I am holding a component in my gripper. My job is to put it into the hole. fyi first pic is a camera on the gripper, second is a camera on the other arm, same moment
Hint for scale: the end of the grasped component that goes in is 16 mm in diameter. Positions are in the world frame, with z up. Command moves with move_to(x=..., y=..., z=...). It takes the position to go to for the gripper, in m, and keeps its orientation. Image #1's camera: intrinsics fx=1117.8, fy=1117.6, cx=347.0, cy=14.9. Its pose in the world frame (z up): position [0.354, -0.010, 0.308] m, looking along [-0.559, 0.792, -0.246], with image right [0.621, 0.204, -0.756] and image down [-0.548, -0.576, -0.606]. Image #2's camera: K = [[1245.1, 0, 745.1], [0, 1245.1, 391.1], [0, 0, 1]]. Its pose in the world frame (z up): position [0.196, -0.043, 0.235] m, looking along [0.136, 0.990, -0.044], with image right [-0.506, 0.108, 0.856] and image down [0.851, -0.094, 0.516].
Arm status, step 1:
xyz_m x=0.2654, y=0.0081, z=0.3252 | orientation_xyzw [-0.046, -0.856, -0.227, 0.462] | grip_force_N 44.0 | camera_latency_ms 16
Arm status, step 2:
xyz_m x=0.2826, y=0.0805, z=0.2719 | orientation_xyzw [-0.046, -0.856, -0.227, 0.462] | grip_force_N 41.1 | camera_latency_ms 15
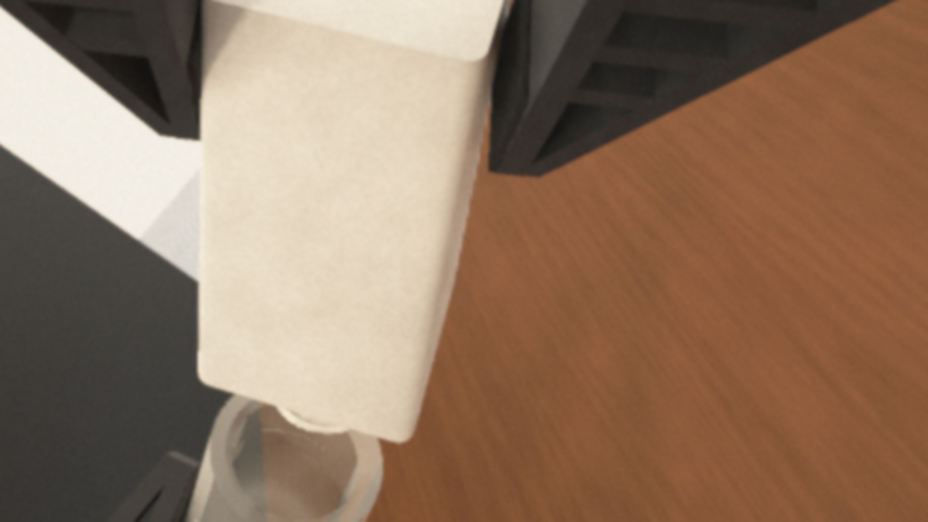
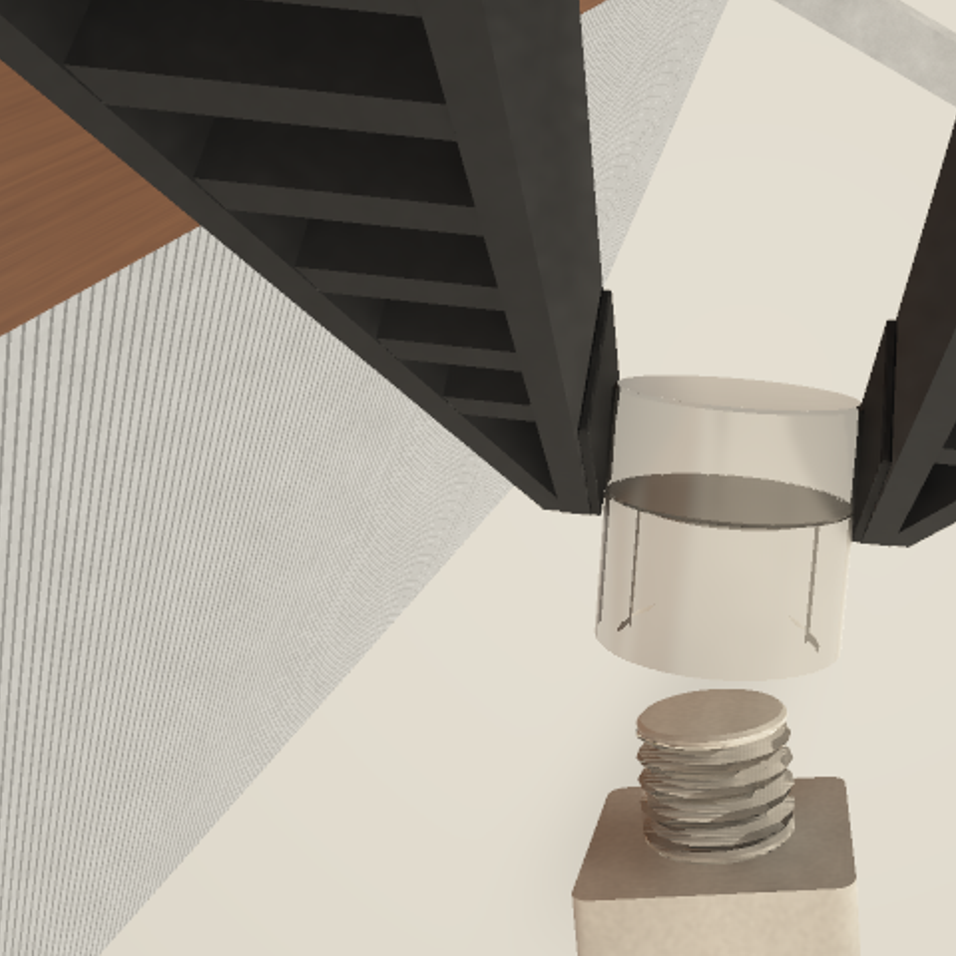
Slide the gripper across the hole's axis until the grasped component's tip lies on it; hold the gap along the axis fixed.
move_to(x=0.2824, y=0.0752, z=0.2725)

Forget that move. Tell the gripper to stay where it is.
move_to(x=0.2826, y=0.0805, z=0.2719)
